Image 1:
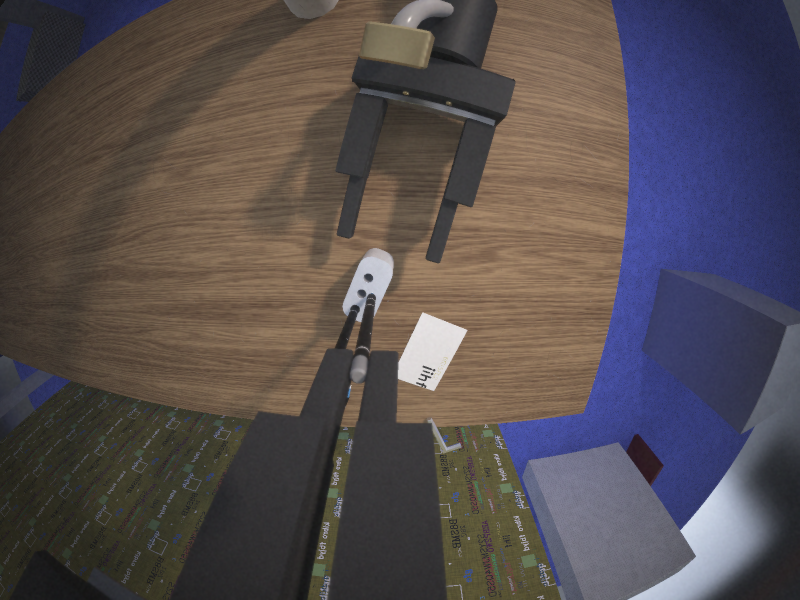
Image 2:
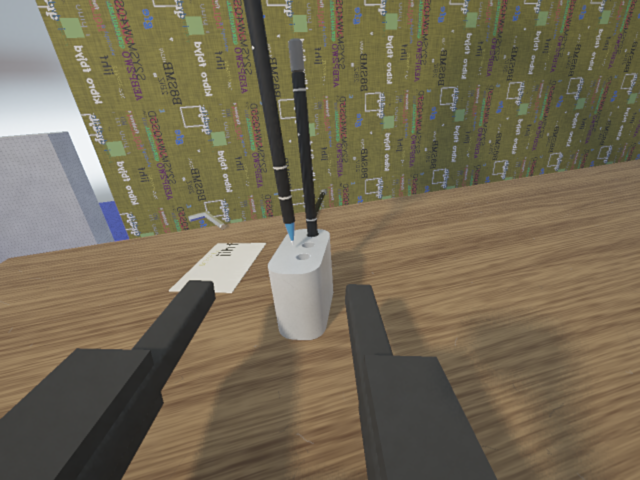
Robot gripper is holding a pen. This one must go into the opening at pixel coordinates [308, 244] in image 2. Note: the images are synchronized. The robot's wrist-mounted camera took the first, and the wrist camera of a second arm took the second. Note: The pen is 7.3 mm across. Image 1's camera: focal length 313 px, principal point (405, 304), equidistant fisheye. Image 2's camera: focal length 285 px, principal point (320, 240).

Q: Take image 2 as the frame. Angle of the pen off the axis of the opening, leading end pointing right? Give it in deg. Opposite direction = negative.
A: 2
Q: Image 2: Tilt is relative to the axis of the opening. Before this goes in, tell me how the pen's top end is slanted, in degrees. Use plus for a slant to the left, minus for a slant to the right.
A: +2°
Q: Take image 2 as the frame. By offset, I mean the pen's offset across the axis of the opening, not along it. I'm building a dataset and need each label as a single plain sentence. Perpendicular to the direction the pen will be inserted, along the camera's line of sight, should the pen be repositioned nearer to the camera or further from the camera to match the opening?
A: It should be repositioned further from the camera.
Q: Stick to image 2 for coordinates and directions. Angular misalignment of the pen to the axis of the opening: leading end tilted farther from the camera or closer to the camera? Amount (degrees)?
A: farther, 4°
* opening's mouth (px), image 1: (361, 294)
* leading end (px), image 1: (372, 292)
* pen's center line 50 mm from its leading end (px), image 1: (369, 309)
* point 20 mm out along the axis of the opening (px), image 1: (358, 301)
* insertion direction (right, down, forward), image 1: [-0.02, -0.33, 0.94]
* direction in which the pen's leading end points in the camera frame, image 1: [-0.06, -0.27, 0.96]
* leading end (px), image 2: (293, 245)
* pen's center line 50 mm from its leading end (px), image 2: (280, 166)
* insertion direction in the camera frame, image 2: [0.07, 0.90, 0.43]
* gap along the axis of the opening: 2 mm
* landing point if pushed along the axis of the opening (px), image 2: (293, 248)
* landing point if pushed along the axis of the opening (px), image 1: (372, 292)
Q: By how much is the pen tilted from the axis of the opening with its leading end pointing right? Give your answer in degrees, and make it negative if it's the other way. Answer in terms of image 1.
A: -1
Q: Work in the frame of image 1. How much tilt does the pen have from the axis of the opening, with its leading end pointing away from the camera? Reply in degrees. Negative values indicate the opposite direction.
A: 4
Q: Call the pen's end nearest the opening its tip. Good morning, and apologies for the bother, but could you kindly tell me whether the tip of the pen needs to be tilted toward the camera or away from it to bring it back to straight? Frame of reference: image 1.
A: Toward
